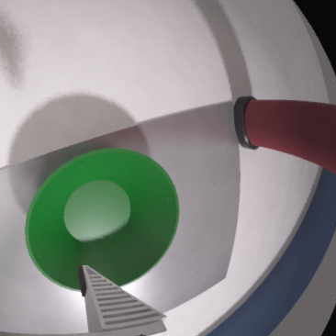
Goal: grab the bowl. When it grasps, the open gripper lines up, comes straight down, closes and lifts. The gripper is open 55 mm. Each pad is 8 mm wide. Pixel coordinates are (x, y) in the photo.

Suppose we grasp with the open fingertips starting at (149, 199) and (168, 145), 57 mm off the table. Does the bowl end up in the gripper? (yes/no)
no
